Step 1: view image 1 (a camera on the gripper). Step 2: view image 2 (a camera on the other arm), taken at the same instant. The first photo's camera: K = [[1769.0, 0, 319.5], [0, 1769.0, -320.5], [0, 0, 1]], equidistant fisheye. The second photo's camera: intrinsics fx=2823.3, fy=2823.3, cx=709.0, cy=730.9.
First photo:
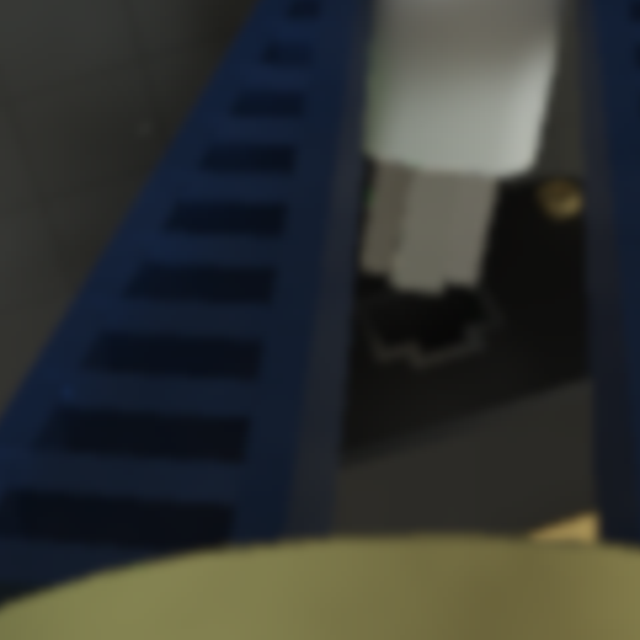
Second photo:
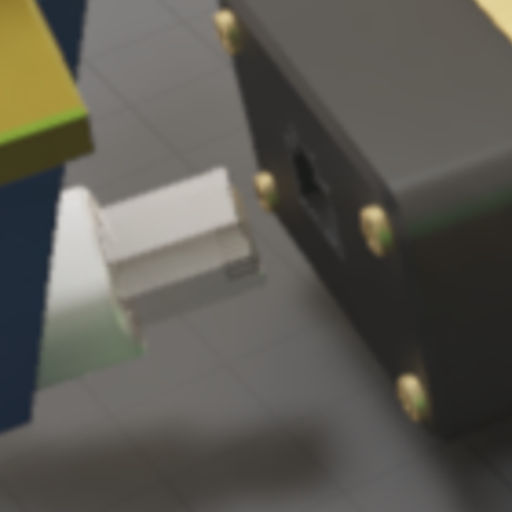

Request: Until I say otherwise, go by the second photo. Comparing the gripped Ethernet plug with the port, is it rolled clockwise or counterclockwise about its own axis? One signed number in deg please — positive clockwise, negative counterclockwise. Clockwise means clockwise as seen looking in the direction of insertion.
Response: +23
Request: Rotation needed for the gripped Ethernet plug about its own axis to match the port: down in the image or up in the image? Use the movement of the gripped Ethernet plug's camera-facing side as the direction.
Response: up
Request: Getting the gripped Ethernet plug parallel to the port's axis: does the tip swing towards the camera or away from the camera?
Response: away
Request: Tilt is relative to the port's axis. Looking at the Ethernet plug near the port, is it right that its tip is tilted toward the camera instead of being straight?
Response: Yes
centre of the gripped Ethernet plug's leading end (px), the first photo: [417, 260]
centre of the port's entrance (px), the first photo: [426, 313]
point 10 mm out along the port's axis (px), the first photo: [426, 248]
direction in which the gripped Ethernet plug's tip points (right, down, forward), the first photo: [-0.14, 0.96, 0.25]
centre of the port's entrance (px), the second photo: [314, 196]
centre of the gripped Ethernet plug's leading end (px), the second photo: [246, 226]
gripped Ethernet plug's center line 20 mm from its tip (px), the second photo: [73, 285]
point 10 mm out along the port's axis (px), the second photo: [229, 225]
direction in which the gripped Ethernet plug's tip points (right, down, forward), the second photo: [0.95, -0.32, 0.00]
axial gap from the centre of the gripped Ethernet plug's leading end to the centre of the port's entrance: 8 mm
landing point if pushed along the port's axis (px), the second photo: [317, 201]
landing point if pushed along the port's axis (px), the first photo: [418, 315]
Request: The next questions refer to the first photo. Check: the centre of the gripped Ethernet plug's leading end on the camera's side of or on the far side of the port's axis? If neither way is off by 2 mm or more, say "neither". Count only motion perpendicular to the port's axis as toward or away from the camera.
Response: neither
